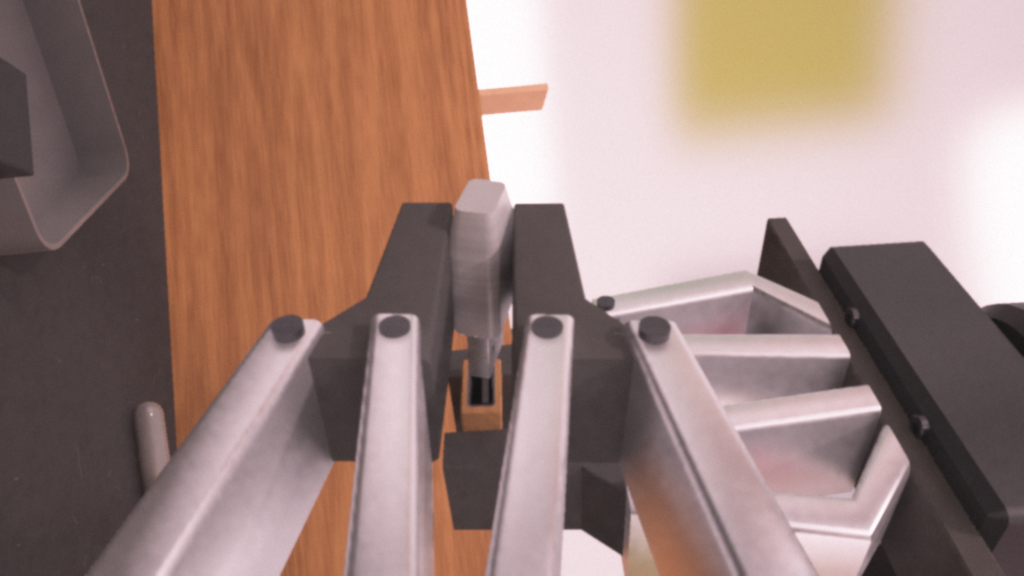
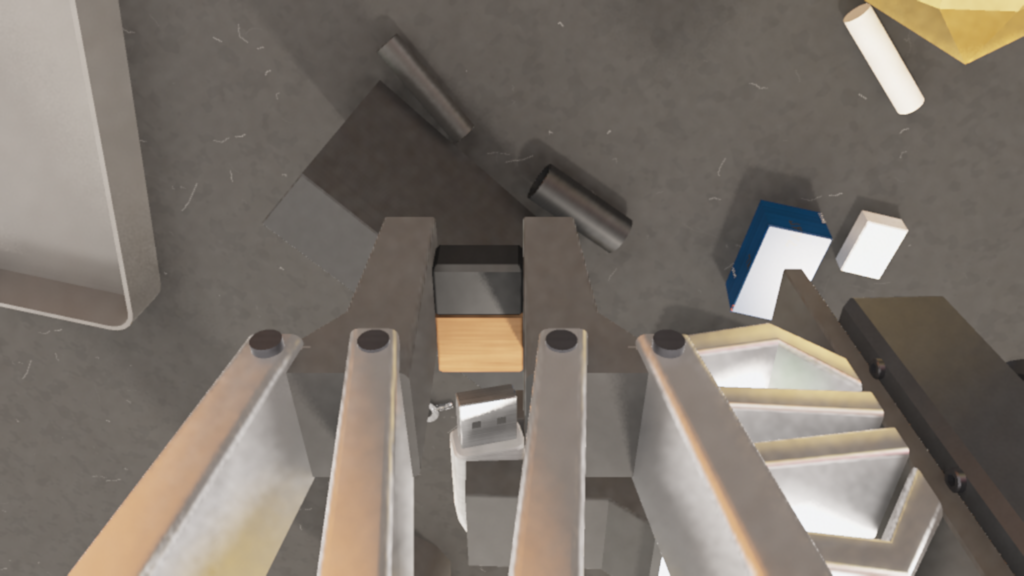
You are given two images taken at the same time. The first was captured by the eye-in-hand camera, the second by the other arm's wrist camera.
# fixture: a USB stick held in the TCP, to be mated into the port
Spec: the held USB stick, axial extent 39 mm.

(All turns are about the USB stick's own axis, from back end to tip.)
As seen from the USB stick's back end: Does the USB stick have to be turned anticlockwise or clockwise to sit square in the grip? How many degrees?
anticlockwise, 12°
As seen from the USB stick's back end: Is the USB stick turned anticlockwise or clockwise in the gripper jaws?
clockwise
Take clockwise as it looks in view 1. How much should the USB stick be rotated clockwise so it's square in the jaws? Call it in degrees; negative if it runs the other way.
-12
